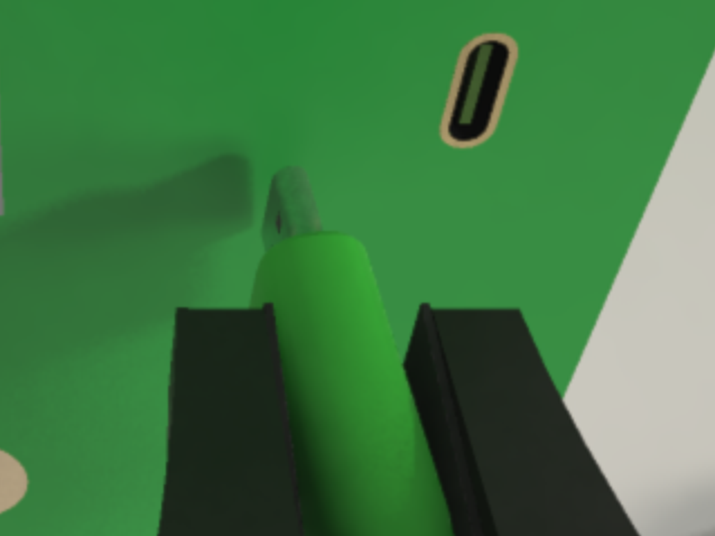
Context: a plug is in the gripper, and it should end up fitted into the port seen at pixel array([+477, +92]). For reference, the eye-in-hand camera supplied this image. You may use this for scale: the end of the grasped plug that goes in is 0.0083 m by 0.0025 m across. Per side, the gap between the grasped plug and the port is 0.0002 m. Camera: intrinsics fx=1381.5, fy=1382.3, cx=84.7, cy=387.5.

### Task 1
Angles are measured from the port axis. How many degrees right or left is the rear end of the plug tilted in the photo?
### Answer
5° right.
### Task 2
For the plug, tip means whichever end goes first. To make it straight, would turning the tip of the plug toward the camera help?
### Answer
No
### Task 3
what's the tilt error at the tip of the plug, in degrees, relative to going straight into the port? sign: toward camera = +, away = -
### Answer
+9°
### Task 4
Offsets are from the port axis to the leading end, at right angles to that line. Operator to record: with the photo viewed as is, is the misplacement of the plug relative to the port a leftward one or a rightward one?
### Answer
Leftward
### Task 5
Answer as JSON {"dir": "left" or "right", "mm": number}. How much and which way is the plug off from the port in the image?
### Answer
{"dir": "left", "mm": 14.6}
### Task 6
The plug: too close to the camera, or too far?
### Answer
Too far
